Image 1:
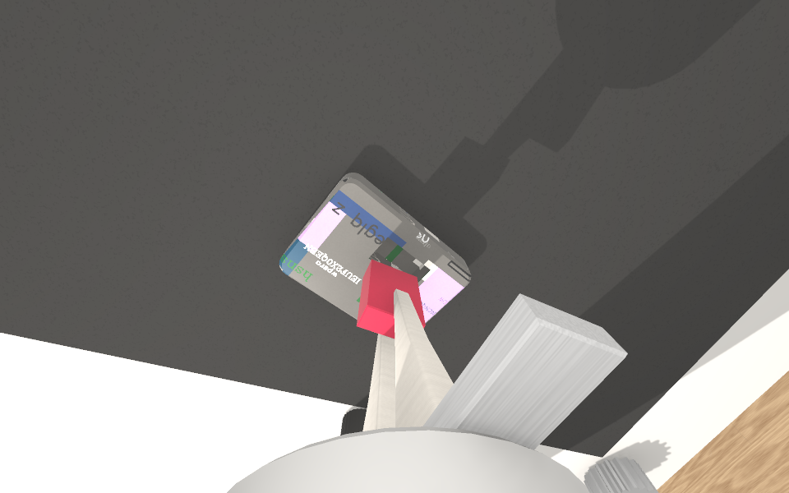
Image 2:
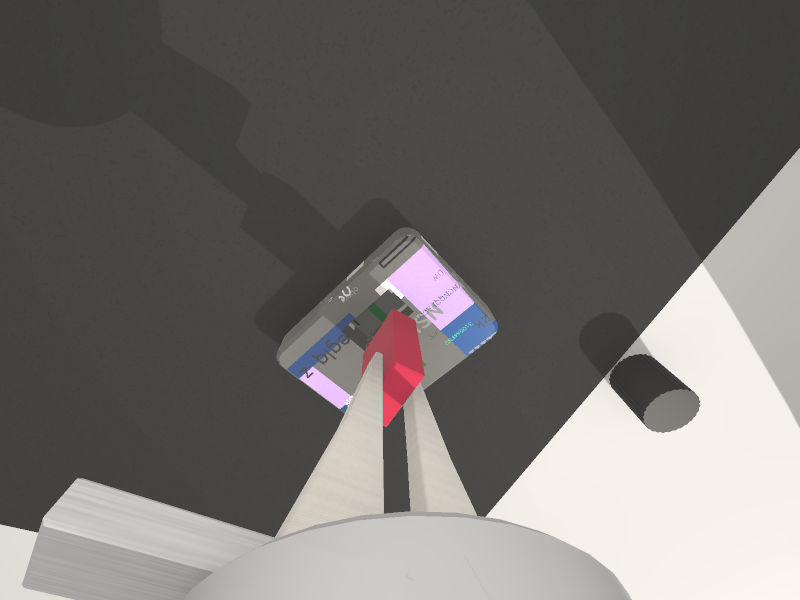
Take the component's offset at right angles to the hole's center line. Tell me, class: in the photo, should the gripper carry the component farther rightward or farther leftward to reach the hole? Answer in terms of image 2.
It should carry it farther leftward.
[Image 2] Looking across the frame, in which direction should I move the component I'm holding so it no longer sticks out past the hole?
To the left.
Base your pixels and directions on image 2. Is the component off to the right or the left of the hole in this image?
The right
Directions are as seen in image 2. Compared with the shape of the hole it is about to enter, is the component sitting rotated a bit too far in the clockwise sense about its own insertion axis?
No
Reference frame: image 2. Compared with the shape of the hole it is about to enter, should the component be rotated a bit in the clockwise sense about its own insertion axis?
Yes
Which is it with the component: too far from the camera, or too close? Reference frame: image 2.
Too far from the camera, 5.0 mm.
